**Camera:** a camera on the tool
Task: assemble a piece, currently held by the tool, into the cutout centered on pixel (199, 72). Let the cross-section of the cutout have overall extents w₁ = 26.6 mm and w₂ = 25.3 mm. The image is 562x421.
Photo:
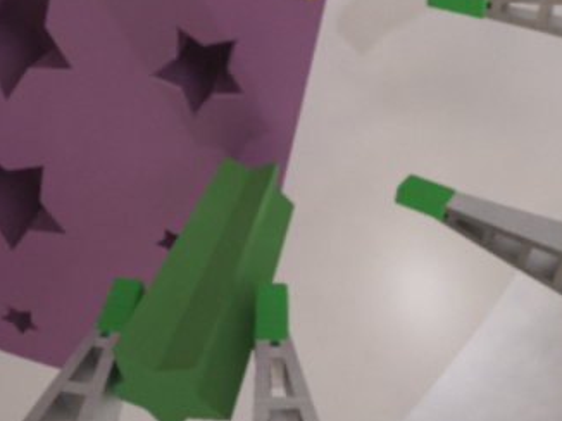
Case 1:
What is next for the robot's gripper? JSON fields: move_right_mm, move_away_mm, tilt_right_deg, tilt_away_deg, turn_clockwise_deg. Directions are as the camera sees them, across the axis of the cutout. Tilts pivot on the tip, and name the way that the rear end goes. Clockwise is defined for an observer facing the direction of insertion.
{"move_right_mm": -21.9, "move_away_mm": -27.4, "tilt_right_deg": 10, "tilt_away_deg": -1, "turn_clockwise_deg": 12}
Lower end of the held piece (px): [252, 190]
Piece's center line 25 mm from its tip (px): [231, 239]
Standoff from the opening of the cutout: 12.3 mm
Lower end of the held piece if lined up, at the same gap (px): [193, 88]
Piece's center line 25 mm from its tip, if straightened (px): [248, 242]
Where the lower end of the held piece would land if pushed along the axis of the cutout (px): [254, 168]
